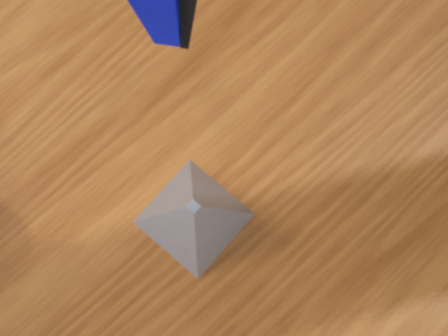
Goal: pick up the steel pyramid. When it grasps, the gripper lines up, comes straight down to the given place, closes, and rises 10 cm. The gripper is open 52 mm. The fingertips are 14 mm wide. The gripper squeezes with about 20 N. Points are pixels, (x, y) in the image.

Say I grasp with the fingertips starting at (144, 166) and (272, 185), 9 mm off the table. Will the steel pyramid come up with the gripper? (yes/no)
no
